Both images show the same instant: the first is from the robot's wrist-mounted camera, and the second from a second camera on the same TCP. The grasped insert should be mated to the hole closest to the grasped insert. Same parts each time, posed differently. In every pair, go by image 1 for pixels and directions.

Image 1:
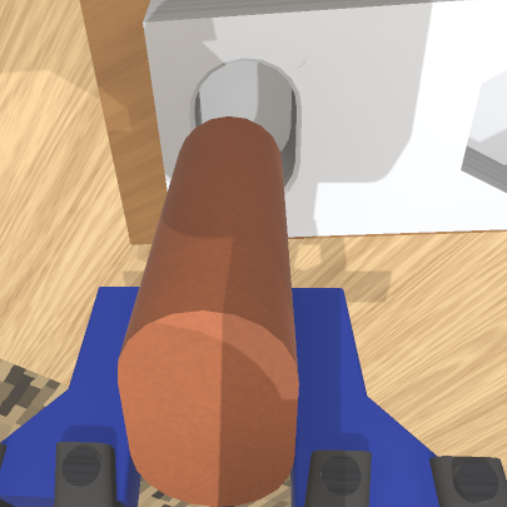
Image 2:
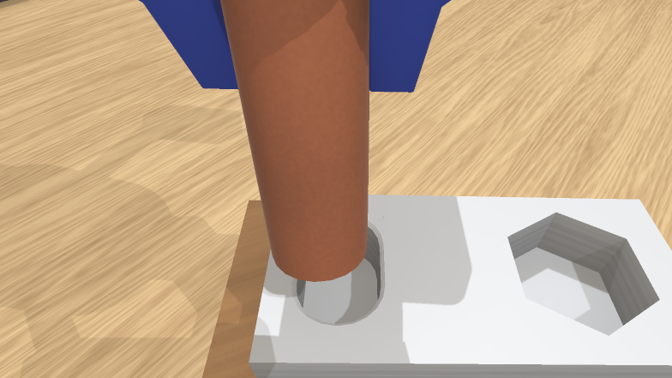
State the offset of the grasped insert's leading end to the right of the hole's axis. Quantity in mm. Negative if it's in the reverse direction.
-3.2

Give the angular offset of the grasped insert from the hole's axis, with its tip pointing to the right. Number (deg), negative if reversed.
2

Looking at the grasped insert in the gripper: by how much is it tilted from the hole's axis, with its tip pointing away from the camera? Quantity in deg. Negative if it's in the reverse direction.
8

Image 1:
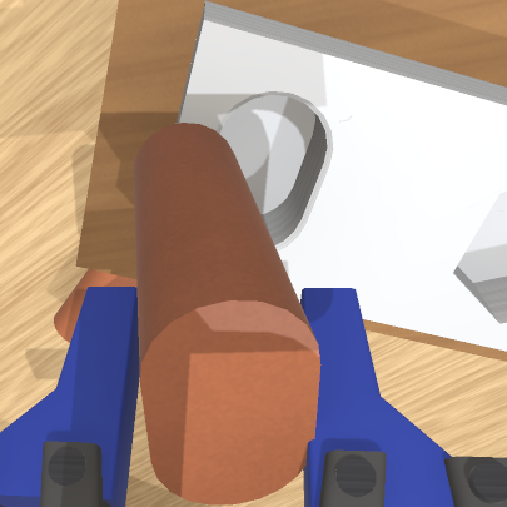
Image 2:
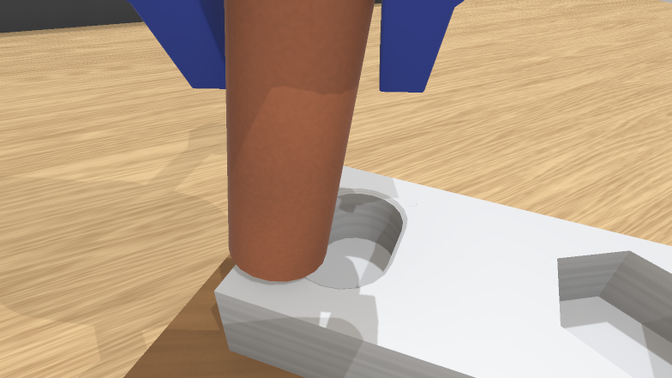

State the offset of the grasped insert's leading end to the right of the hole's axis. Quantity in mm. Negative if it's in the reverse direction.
-15.1

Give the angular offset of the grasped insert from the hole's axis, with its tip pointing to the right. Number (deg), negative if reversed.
-7

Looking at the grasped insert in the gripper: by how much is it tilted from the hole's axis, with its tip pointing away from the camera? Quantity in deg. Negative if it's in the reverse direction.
1

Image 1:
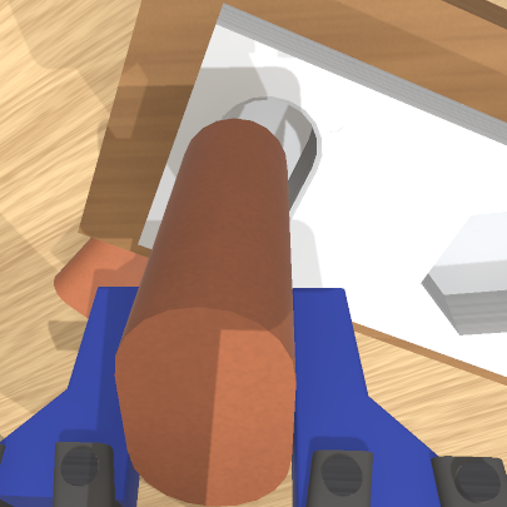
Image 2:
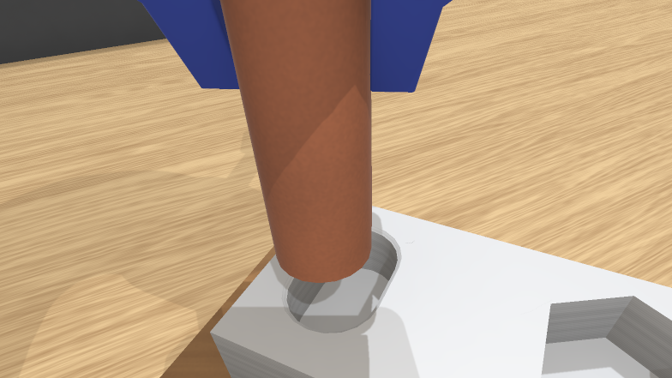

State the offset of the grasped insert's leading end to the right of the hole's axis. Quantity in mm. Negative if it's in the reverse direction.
-3.5

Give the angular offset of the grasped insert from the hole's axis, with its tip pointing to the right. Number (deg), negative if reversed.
0

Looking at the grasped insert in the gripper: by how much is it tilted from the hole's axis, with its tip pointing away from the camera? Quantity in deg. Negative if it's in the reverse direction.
2
